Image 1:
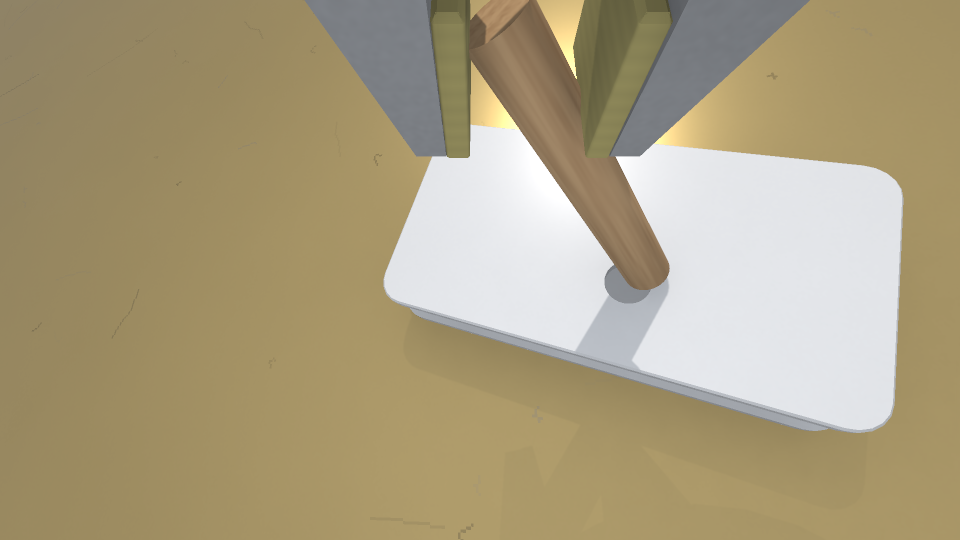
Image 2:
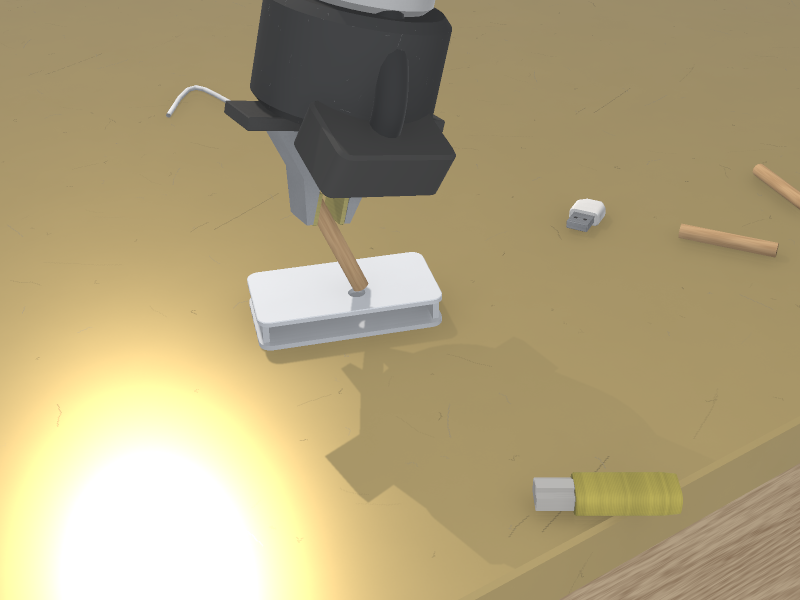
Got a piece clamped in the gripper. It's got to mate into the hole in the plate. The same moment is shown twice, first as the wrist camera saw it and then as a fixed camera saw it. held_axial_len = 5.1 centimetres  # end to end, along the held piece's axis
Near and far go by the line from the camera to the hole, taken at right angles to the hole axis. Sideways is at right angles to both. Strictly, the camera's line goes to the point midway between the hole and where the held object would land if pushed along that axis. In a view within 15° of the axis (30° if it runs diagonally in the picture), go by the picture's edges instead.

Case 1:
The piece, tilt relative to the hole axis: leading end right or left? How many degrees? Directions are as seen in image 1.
Right, 23 degrees
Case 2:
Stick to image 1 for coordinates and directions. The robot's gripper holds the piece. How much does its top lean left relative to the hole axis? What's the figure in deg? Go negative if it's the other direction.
23
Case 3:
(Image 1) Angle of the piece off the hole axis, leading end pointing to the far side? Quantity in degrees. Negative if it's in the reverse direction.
-3
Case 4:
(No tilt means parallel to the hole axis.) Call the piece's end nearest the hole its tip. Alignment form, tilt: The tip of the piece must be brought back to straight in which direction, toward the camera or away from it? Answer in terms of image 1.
The tip must be brought back 3° away from the camera.
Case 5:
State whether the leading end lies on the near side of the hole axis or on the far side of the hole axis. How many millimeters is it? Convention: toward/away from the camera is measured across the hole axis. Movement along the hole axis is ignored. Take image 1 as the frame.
Far side, 2.5 mm
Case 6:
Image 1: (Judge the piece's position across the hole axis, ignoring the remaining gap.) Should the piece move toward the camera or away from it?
toward
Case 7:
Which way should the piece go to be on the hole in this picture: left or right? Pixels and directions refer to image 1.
left
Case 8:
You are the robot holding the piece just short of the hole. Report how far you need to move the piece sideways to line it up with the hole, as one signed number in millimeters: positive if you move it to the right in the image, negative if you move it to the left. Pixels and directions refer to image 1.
-2.4 mm
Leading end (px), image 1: (646, 270)
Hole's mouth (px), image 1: (627, 282)
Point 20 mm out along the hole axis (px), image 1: (639, 237)
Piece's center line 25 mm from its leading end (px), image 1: (595, 186)
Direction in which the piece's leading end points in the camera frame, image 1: [0.56, 0.47, 0.68]
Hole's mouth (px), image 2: (356, 292)
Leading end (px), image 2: (360, 286)
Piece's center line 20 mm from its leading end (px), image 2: (343, 253)
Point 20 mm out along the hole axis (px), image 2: (355, 256)
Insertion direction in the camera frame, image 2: [0.01, 0.84, 0.54]
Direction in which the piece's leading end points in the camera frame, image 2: [0.40, 0.76, 0.51]
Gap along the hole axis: 1.7 mm
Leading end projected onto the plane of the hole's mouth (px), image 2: (360, 289)
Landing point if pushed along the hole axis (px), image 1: (645, 273)
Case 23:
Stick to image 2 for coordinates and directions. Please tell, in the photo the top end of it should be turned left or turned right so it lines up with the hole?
right
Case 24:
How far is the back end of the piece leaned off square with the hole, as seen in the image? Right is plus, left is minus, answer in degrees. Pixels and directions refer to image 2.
-23°
